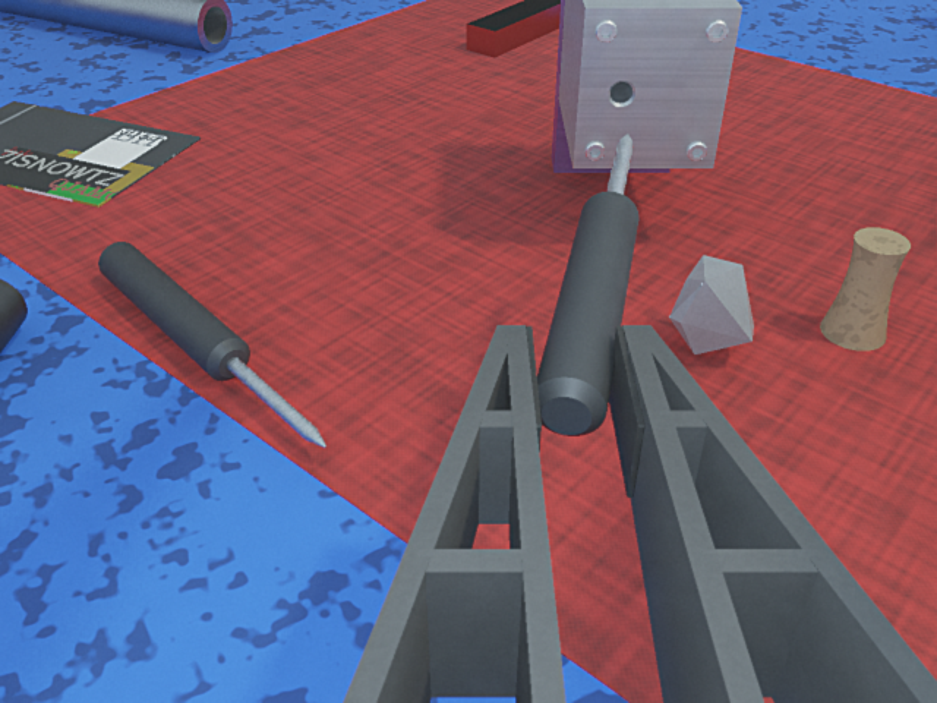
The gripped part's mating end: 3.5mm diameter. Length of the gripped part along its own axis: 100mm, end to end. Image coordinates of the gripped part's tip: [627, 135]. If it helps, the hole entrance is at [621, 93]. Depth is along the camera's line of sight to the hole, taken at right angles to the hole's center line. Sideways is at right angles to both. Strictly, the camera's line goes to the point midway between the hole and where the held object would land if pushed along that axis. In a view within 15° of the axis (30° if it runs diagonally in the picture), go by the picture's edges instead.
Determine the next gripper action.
Swing the gripped part's tail end 12 degrees right and 5 degrees away from the camera, pivoting on its tip. Move the gripped part 2 mm right and 3 mm away from the camera. Then slide it straight in.
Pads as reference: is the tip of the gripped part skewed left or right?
Right
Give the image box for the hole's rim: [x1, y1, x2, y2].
[610, 82, 633, 104]
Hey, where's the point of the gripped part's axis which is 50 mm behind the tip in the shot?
[604, 243]
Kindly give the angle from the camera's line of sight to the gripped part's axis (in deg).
24 degrees
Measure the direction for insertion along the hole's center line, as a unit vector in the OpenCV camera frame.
[0.00, -0.61, 0.79]
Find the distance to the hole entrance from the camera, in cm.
25.0 cm
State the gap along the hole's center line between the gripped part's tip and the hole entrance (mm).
30 mm
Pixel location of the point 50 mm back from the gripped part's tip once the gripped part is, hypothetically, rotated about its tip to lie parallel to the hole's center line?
[664, 247]
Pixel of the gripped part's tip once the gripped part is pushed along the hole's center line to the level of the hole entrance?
[611, 85]
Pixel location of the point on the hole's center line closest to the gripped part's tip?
[639, 144]
